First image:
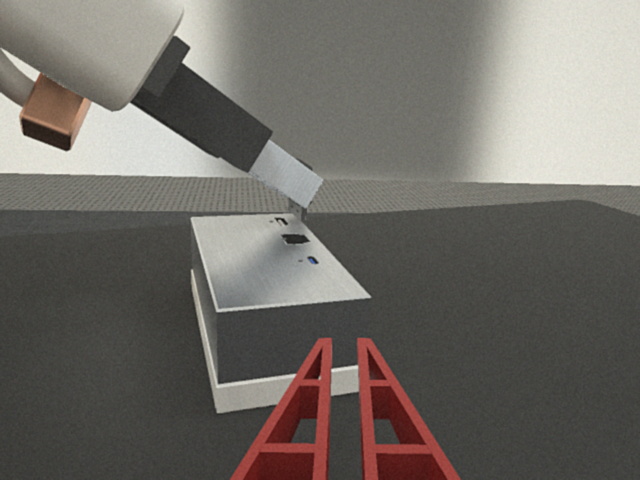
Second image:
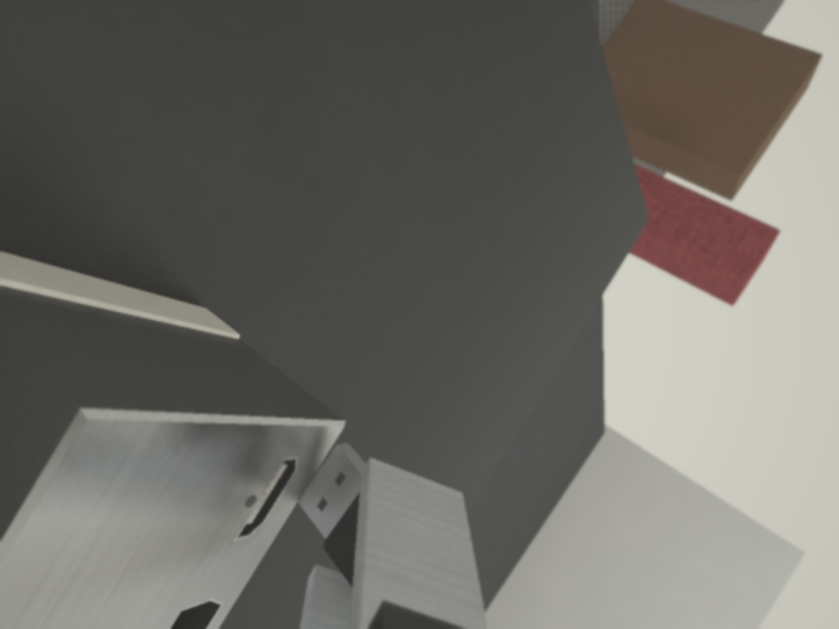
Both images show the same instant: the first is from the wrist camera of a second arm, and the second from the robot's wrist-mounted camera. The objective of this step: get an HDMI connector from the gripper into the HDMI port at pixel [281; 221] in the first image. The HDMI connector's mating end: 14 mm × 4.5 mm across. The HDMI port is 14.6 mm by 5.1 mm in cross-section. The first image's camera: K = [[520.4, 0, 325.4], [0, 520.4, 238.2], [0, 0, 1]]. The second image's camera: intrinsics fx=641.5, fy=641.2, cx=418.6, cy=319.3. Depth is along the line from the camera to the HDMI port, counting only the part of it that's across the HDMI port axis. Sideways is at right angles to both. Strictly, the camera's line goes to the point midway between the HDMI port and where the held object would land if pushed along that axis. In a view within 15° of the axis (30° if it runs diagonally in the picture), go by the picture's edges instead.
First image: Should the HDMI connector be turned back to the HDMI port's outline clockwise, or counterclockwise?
clockwise

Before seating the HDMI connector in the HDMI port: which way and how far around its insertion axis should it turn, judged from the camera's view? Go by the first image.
clockwise 14°

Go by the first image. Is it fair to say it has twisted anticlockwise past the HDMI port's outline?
Yes

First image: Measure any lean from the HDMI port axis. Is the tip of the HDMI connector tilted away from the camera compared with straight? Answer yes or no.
yes

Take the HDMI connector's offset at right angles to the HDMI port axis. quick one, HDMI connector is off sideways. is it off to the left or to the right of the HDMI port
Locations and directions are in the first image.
to the right

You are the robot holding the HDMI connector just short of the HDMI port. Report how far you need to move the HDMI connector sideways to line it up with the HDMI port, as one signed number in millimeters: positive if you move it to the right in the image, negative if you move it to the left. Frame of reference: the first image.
-8.5 mm

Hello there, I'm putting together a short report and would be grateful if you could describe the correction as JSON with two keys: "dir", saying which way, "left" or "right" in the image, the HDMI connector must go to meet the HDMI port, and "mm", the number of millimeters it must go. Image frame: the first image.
{"dir": "left", "mm": 8.5}

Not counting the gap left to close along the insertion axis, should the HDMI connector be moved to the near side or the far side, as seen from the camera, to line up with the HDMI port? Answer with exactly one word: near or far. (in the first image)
near

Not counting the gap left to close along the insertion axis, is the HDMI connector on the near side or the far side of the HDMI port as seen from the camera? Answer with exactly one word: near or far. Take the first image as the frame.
far

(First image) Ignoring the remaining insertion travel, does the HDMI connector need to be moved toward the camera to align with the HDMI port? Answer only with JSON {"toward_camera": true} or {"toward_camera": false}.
{"toward_camera": true}
